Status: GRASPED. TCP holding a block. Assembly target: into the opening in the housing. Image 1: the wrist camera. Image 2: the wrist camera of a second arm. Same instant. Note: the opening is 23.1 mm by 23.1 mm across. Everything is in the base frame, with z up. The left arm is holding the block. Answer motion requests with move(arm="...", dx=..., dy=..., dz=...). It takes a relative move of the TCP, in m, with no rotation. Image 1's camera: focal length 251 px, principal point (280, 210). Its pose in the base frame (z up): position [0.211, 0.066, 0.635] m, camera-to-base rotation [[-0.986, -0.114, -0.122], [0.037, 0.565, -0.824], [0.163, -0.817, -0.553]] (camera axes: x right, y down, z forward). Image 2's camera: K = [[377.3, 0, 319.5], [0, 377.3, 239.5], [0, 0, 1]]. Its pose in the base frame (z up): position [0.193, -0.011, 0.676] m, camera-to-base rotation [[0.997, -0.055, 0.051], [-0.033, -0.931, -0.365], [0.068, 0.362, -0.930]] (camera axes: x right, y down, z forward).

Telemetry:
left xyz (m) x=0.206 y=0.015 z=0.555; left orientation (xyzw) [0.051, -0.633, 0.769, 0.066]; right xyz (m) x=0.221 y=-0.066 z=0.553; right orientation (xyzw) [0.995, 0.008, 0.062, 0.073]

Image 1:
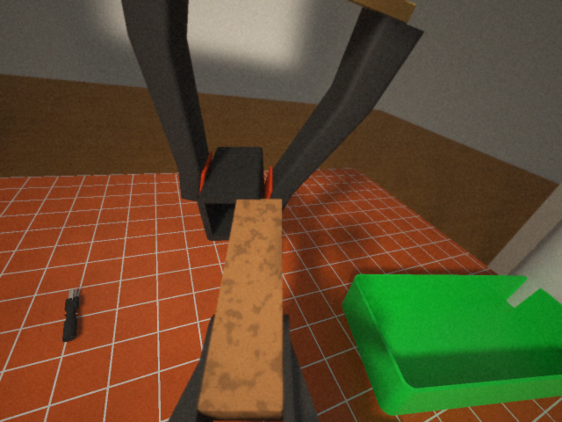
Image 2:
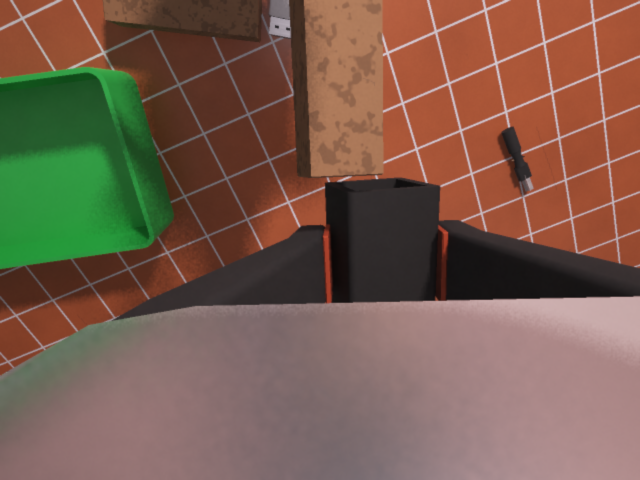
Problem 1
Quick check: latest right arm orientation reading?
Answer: [0.995, 0.008, 0.062, 0.073]
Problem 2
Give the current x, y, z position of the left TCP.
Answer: x=0.206 y=0.015 z=0.555
